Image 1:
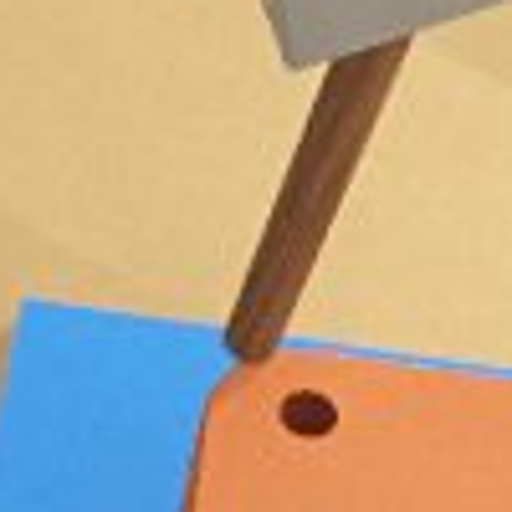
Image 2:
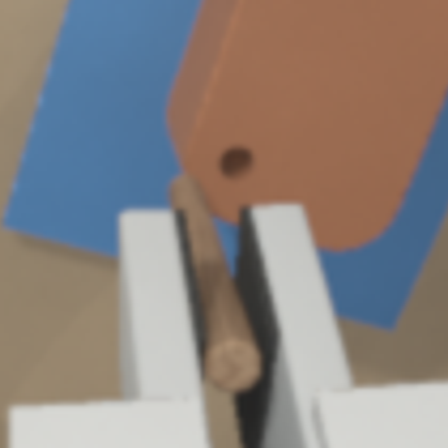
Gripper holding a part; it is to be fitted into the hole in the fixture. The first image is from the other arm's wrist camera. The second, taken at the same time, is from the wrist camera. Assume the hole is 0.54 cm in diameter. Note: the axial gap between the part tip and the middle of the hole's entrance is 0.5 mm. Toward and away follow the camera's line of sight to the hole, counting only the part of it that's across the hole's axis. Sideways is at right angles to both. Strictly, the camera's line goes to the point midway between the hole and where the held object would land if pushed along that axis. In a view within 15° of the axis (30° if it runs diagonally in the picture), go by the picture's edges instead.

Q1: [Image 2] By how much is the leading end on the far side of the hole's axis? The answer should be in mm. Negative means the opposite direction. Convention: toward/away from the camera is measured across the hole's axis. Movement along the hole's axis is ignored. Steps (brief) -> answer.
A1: Image 2: leading end at [184, 191], hole at [237, 163]
Image 1: leading end at [247, 347], hole at [308, 414]
Let g be the gap along the axis, d the offset away from image 2's camera, and s the offset to the right in image 2
s ≈ -8.8 mm
In image 2 it looks 0.3 mm out along the axis: 0.38 g + 0.92 d + 0.06 s = 0.3
In image 1 it looks 4.3 mm out along the axis: 0.59 g - 0.62 d - 0.52 s = 4.3
Solving: g = 0.3 mm, d = 0.8 mm
Answer: +0.8

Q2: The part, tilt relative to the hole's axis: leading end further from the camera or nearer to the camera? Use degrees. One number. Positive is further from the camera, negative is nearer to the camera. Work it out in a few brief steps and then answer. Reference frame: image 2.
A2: Leading end at [184, 191]
50 mm back along its center line: [215, 301]
If it were straight, that would be at [239, 359]
The difference has a component of 59.9 px nearer to the camera
At about 8.0 px/mm, that's 59.9 / 8.0 = 7.5 mm
Its back end leans asin(7.5 / 50) = 9° that way, so its leading end points further from the camera
Answer: +9

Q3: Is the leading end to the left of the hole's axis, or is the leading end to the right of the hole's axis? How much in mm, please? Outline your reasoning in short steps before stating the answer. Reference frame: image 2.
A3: Leading end at [184, 191], hole at [237, 163]
Gap along the axis ≈ 0.5 mm
Pushed straight in, it lands at [184, 189]
Its miss has a component of 58.5 px to the left
Scale that way ≈ 6.65 px/mm
Offset = 58.5 / 6.65 = 8.8 mm
Answer: 8.8 mm left
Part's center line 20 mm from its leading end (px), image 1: [312, 191]
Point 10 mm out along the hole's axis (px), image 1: [329, 348]
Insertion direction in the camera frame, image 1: [-0.01, 0.51, 0.86]
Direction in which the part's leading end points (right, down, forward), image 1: [-0.14, 0.57, 0.81]
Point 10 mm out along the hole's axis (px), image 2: [248, 188]
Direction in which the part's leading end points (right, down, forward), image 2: [0.06, -0.33, 0.94]
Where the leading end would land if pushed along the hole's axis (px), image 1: [246, 350]
